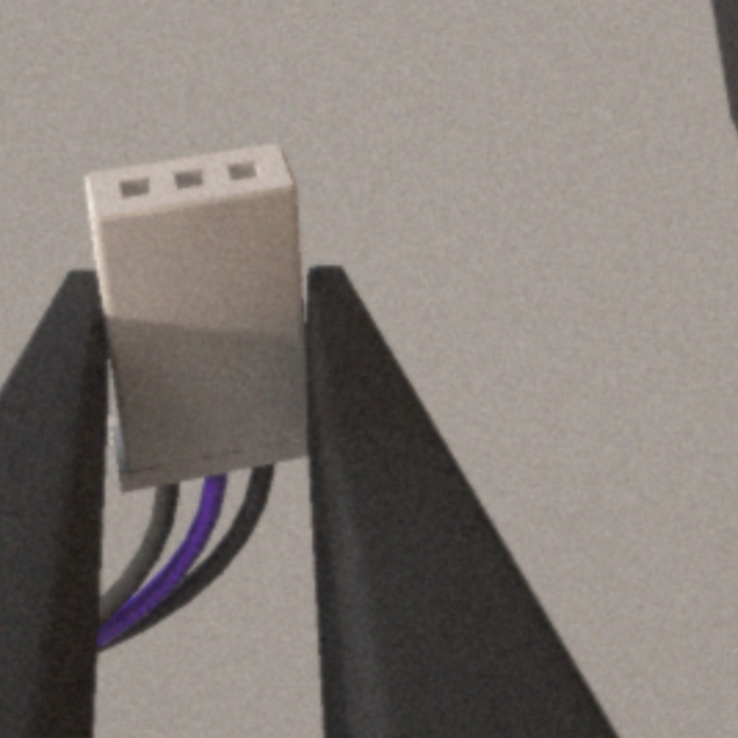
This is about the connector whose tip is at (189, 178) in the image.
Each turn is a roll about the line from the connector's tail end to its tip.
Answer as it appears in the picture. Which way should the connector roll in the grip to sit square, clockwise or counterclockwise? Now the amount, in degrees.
9° clockwise

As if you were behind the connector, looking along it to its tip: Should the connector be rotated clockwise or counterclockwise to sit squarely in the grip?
Counterclockwise

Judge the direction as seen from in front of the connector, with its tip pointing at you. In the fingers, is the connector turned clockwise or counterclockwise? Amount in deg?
9° counterclockwise
